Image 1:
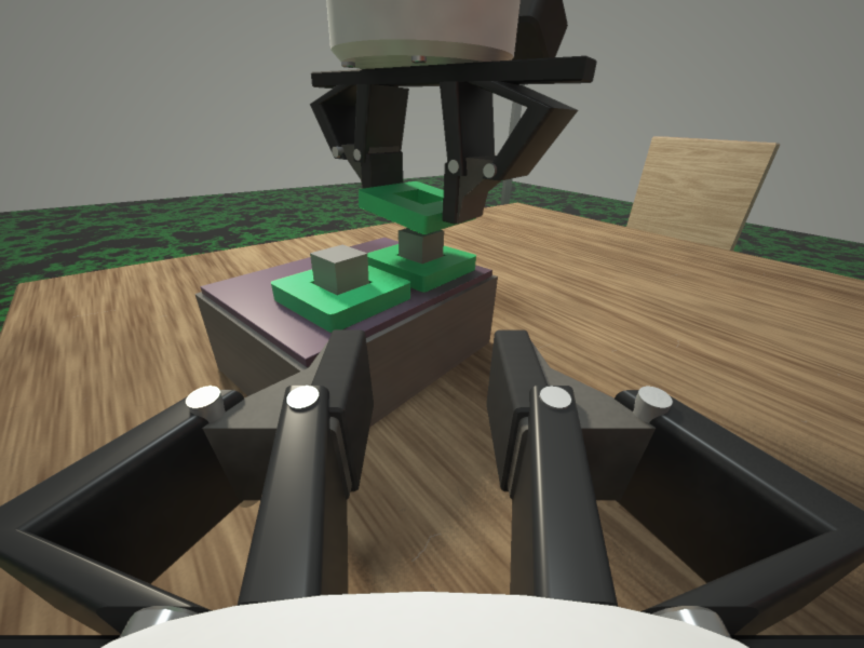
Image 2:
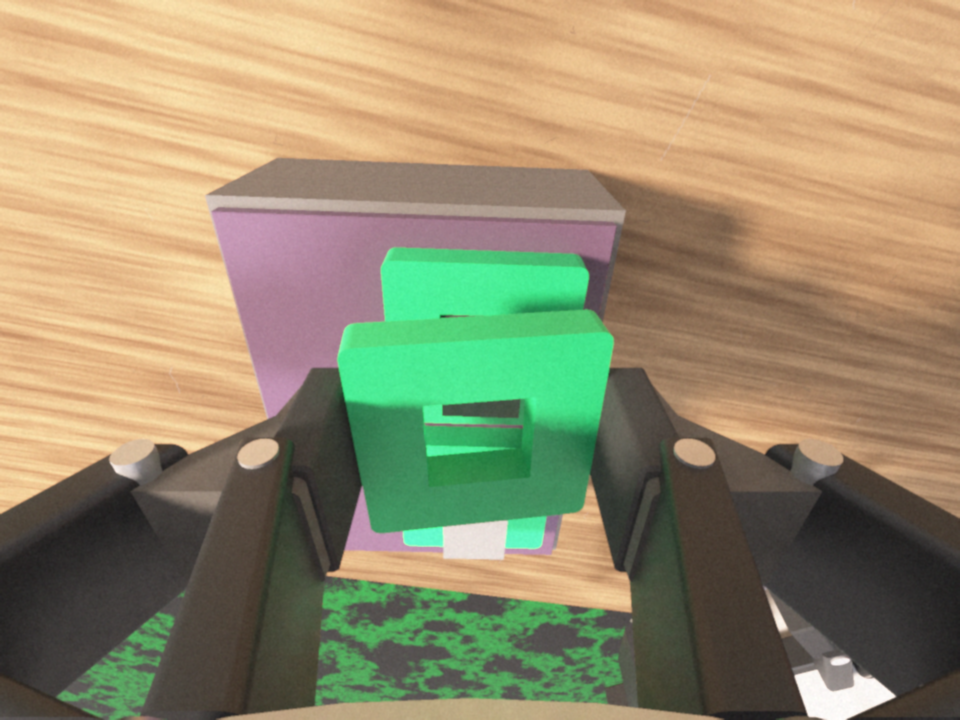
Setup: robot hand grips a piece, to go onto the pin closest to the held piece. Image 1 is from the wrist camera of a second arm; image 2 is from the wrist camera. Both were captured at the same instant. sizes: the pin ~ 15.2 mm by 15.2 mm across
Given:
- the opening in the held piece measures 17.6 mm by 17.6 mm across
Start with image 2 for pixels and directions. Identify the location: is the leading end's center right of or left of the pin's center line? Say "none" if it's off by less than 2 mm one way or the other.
none

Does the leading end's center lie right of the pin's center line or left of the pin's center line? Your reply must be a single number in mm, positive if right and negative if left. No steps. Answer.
-1

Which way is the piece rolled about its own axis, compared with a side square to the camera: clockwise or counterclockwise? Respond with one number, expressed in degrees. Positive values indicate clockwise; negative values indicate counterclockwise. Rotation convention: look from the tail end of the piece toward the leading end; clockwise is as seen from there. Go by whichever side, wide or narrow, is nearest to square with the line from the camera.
7.5

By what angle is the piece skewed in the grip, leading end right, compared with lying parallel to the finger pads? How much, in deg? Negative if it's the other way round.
-7.2

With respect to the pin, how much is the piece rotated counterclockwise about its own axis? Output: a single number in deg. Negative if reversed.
2.1

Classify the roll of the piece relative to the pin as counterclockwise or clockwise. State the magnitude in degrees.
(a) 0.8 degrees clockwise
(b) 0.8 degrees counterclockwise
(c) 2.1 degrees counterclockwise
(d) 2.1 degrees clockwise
c

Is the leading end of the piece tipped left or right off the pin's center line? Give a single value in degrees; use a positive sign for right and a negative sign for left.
-7.2

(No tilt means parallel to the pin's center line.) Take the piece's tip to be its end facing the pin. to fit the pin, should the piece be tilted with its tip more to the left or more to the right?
right

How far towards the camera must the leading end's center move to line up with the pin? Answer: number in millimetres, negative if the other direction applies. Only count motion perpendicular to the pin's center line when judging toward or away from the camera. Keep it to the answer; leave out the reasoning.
1
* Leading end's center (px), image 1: (418, 213)
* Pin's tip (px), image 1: (421, 230)
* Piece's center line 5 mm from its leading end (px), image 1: (420, 202)
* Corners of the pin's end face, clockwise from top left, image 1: (398, 230), (420, 224), (444, 230), (422, 237)
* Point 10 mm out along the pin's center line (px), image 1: (421, 208)
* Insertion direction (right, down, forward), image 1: [-0.03, 0.87, 0.49]
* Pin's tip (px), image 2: (481, 386)
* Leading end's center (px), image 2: (474, 415)
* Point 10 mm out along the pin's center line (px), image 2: (482, 421)
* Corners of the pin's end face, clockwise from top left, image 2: (441, 351), (525, 353), (518, 418), (441, 416)
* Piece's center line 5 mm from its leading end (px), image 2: (478, 434)
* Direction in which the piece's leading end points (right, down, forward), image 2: [-0.12, -0.54, 0.83]
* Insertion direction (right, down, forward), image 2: [0.00, -0.55, 0.84]
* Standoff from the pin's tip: 8 mm
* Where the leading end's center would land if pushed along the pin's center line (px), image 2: (475, 388)
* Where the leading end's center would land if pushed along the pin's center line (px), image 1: (418, 230)

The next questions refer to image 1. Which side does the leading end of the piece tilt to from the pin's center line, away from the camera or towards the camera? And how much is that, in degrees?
Away, 4.3 degrees

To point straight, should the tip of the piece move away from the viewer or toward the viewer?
toward

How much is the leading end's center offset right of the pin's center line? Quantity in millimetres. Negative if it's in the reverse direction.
-1

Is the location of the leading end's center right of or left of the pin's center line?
Left
